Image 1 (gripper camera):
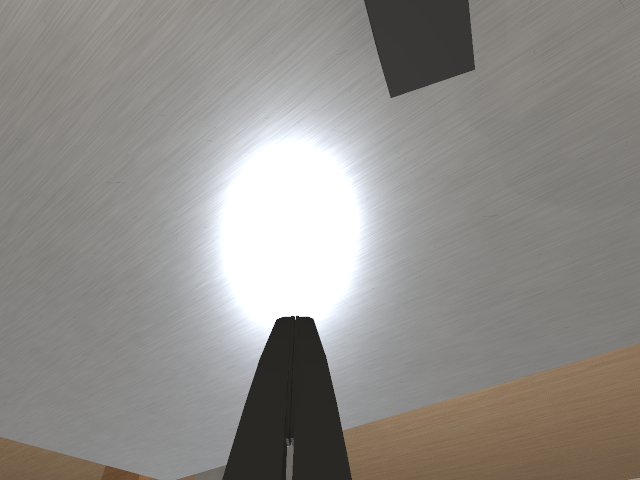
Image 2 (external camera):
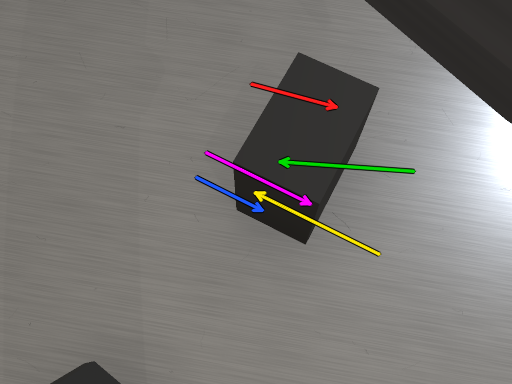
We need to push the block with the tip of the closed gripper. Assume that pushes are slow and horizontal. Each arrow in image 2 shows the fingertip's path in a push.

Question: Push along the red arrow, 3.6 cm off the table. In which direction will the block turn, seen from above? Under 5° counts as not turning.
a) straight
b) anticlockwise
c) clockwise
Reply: c
